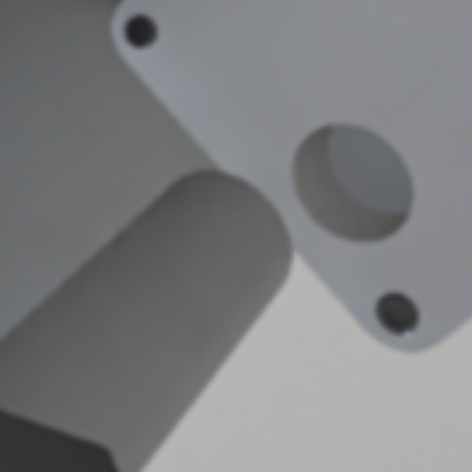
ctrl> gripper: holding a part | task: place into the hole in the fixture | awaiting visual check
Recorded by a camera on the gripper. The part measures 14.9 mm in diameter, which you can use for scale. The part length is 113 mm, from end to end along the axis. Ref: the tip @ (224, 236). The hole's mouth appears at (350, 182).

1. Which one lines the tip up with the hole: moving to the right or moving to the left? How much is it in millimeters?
right, 2 mm
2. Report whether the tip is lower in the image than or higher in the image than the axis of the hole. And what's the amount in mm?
higher, 2 mm
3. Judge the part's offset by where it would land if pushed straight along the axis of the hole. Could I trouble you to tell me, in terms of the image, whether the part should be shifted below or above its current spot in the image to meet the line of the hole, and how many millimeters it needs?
Below, 2 mm
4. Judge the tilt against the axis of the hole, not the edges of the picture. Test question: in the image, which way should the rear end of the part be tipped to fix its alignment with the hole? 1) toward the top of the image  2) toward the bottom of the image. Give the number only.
1
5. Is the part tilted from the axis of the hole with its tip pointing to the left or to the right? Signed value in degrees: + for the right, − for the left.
1.4
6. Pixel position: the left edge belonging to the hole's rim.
(291, 173)
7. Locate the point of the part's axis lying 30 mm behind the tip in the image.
(96, 375)
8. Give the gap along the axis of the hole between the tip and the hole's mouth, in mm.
41 mm
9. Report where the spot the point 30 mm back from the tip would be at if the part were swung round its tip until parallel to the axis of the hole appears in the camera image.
(100, 318)
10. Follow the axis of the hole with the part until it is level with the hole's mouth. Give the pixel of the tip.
(332, 164)
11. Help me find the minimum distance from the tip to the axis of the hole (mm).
3 mm
